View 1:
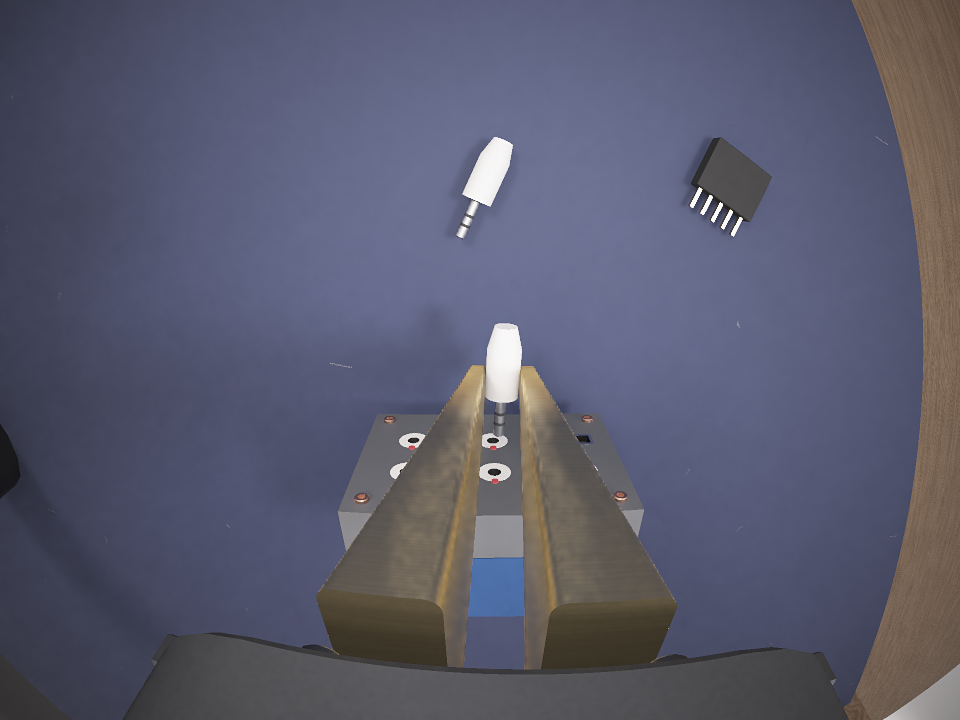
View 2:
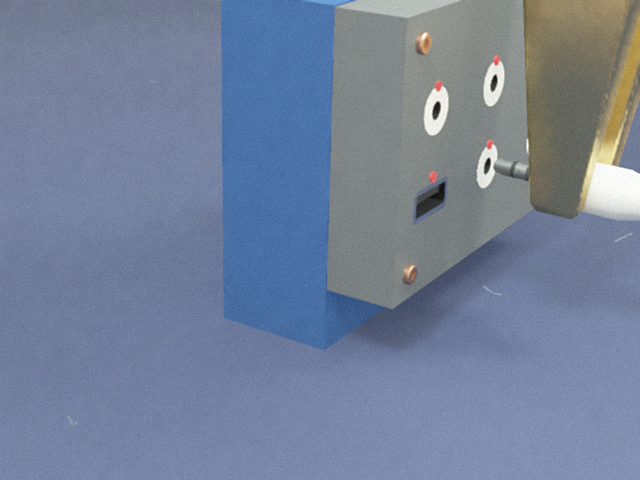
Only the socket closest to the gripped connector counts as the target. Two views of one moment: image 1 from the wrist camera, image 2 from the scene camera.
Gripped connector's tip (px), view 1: (498, 435)
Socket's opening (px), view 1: (492, 440)
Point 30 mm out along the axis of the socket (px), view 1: (493, 353)
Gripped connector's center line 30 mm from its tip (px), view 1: (504, 346)
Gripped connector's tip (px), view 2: (495, 165)
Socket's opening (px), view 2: (487, 166)
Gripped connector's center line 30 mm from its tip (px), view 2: (629, 196)
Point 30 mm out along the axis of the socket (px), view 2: (621, 194)
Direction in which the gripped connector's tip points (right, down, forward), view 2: [-0.81, -0.24, 0.53]
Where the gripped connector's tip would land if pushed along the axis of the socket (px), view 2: (484, 162)
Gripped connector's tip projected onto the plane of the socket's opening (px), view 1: (498, 442)

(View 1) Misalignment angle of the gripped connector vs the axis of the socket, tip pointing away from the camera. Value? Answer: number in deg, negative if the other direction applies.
-0.3

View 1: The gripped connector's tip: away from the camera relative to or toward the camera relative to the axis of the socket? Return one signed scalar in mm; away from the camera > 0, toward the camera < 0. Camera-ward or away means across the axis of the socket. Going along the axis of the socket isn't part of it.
-1.2

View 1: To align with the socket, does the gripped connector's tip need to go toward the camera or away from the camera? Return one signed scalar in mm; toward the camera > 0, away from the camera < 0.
-1.2

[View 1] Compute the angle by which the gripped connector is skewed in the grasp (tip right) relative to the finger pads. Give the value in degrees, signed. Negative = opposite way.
-3.0

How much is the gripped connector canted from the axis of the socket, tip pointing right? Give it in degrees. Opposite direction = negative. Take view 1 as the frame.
-2.9

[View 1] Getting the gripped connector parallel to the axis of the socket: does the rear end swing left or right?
Left
